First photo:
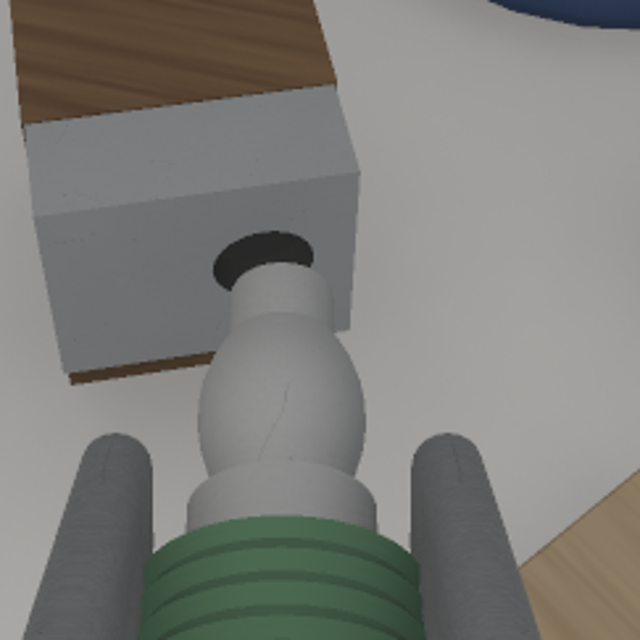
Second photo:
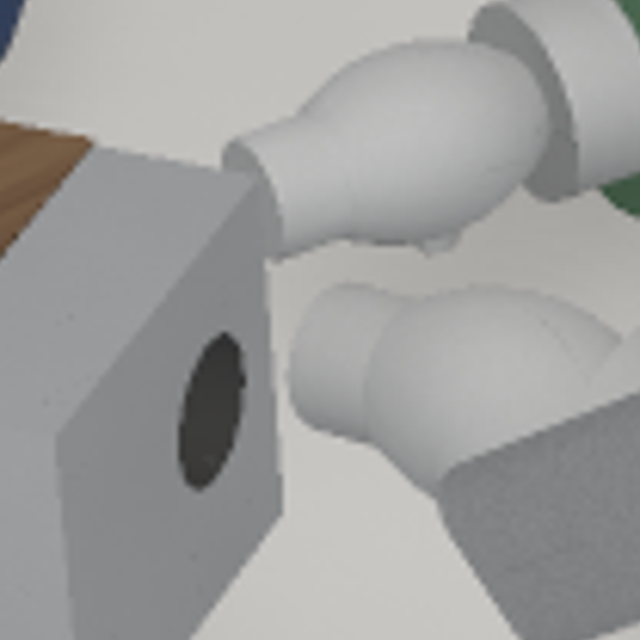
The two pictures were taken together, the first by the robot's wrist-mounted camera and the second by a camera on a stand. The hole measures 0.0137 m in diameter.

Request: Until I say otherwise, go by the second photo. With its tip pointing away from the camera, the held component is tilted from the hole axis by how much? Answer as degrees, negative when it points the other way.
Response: 10

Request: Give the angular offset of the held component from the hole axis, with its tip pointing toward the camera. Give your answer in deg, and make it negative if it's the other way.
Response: -10

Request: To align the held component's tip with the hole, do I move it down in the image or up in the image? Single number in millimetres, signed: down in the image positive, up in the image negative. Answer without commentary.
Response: 6.8

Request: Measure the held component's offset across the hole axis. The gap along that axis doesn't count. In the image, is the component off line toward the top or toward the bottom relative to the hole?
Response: Toward the top

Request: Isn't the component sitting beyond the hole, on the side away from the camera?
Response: No

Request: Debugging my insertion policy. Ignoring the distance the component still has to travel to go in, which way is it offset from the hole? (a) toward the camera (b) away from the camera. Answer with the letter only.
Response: a
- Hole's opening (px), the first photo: (263,263)
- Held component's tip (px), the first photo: (281,294)
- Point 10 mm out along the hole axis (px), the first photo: (277,324)
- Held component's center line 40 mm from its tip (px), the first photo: (281,591)
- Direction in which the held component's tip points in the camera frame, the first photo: [0.00, -0.71, 0.70]
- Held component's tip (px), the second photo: (328,354)
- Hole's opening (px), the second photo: (211,412)
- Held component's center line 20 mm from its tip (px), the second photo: (528,411)
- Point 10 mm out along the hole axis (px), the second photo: (319,434)
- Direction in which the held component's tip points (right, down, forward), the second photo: [-0.79, -0.20, 0.58]
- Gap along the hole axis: 11.3 mm
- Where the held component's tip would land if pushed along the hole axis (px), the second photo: (207,329)
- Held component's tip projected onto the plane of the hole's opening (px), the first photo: (265,224)

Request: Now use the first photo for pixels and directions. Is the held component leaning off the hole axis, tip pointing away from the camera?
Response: Yes
